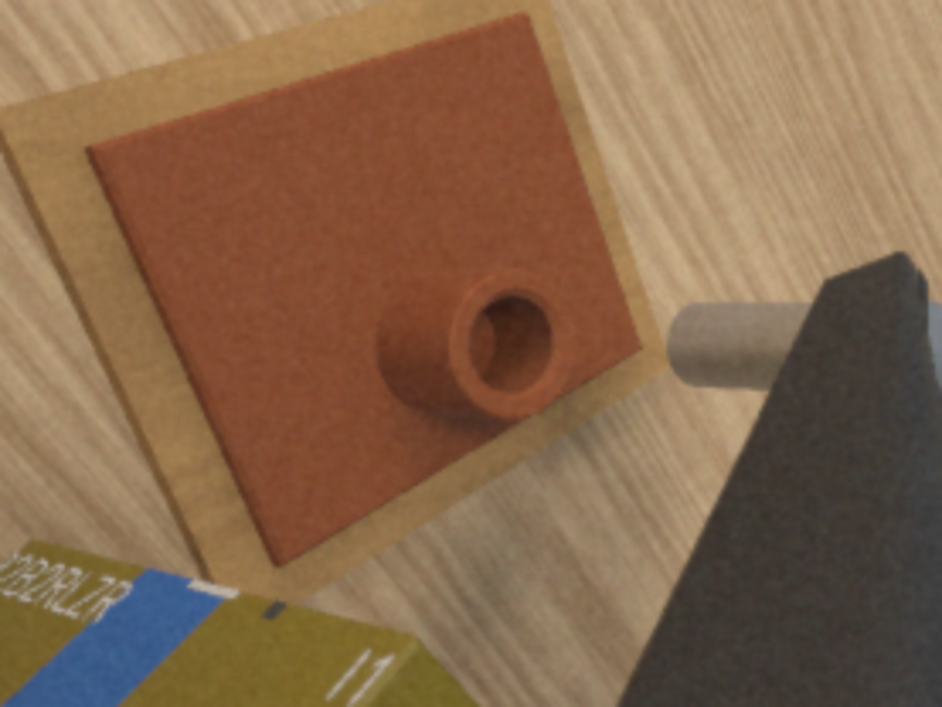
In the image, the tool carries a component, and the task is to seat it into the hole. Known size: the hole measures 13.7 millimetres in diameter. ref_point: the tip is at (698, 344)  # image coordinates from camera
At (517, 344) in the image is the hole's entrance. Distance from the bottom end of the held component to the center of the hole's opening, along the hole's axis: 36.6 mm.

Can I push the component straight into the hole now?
Yes. It's lined up and straight, so guide it straight in.
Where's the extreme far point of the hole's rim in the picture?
(557, 345)
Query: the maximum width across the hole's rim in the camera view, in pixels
98
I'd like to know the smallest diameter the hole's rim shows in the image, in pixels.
82
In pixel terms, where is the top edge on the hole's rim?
(519, 295)
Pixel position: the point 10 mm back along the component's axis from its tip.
(757, 346)
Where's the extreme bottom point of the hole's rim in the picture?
(515, 393)
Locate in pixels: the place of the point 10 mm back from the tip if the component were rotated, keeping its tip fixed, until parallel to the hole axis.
(757, 345)
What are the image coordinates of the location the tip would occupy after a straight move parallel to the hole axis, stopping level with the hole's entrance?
(516, 341)
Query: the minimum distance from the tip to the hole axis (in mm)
0
